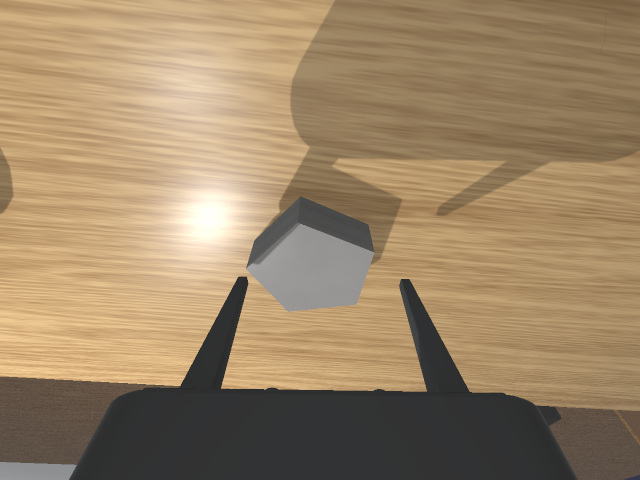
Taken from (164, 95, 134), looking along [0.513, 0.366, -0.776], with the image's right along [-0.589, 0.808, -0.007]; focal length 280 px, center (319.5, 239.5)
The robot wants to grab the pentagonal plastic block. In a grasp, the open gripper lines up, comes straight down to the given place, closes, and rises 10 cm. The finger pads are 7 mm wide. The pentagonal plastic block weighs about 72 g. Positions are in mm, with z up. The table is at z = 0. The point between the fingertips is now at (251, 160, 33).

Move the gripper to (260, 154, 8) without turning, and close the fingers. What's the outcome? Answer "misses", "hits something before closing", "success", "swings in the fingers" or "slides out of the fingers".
success
